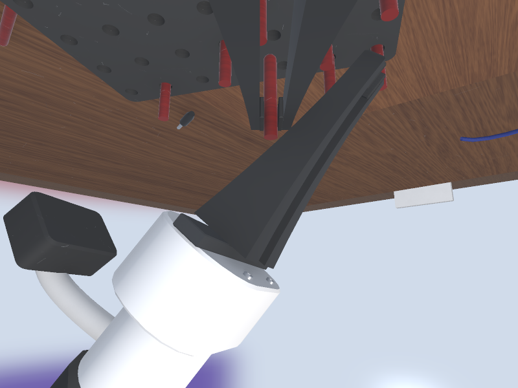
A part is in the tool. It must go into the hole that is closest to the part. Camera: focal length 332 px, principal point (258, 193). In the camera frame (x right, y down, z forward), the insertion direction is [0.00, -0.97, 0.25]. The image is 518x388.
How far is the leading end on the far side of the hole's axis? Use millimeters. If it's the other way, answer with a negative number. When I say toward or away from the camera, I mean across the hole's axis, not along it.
-4
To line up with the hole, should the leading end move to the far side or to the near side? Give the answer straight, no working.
far side
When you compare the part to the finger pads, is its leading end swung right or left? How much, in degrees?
0.0°
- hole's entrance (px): (273, 35)
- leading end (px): (269, 55)
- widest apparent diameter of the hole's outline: 16 px
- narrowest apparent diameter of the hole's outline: 11 px
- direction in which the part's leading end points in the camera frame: [0.00, -0.97, 0.25]
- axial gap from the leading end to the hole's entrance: 17 mm
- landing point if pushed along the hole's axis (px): (269, 30)
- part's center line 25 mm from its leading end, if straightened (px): (270, 94)
